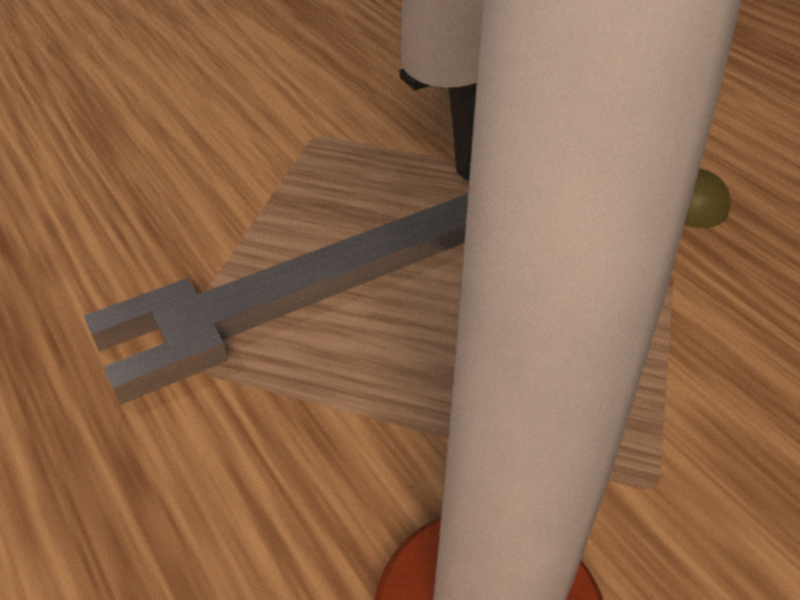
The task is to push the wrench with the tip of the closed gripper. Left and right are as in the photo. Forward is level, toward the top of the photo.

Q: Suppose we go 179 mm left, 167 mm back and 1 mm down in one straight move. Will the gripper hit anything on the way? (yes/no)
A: yes
